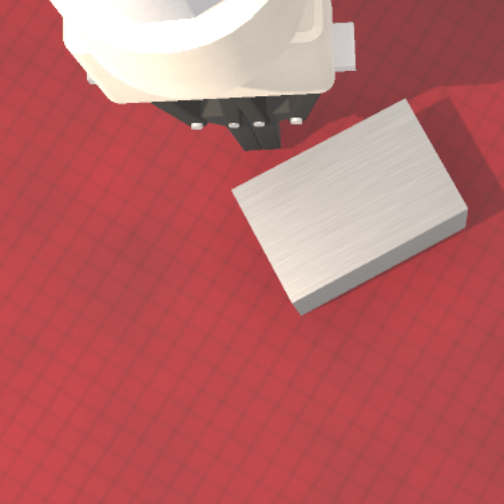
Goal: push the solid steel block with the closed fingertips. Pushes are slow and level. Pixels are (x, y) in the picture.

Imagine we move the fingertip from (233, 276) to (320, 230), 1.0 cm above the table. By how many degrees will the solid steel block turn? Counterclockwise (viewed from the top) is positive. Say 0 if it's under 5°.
0

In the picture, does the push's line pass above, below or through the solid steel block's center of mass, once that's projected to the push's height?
Through it

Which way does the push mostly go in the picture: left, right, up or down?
right
